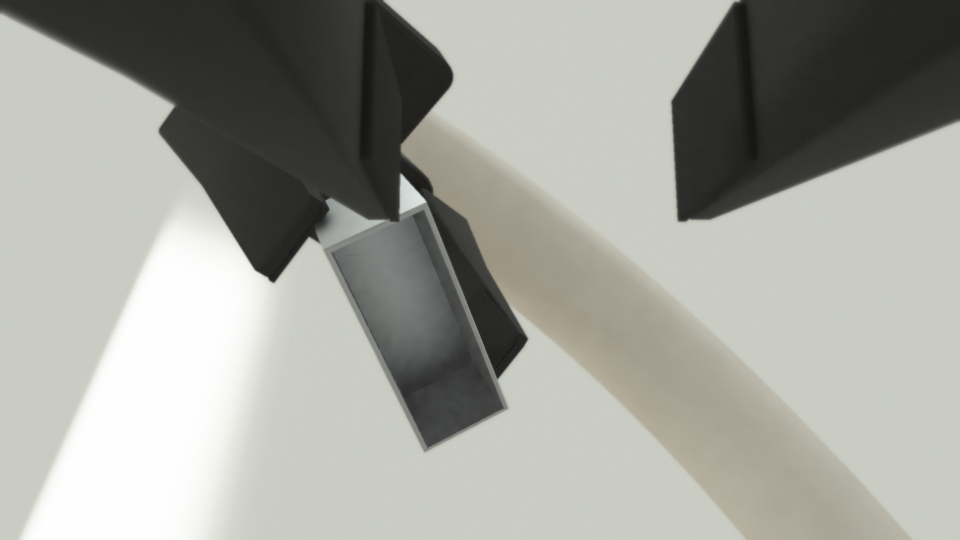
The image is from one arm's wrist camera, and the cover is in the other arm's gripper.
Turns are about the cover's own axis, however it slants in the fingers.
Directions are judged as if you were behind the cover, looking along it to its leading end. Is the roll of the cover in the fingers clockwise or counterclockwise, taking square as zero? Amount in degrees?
29.9° counterclockwise
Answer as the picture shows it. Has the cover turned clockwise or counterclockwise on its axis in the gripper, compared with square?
clockwise
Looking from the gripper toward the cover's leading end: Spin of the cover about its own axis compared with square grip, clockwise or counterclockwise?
counterclockwise
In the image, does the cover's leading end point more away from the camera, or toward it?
toward
